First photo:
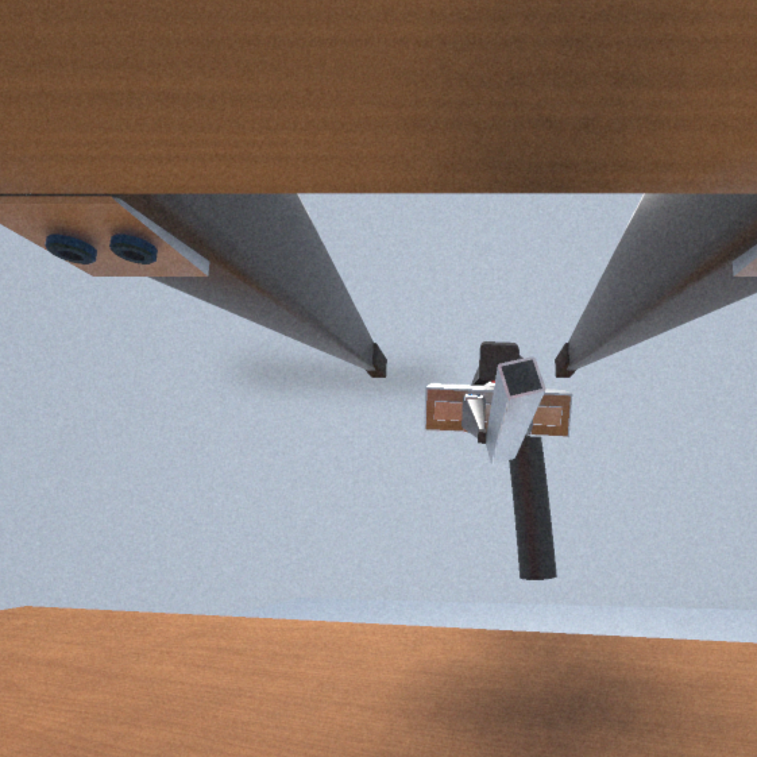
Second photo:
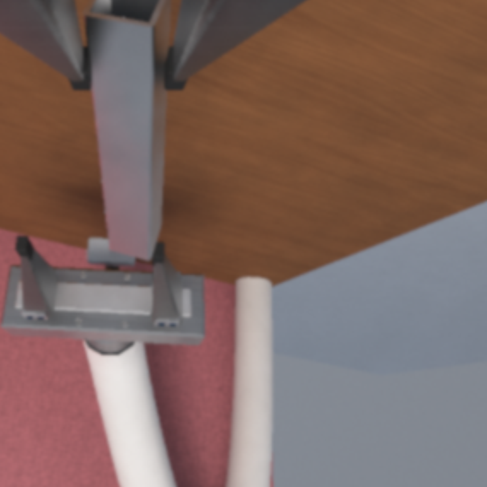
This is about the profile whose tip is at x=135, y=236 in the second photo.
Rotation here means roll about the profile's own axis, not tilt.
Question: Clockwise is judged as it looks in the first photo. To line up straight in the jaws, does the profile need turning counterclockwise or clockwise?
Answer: clockwise
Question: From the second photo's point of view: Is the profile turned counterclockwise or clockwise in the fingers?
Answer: clockwise
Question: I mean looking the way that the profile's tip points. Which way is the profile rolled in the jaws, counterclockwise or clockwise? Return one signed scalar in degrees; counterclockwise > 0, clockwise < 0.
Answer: -17
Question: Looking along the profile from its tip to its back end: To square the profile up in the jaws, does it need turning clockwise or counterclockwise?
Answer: clockwise
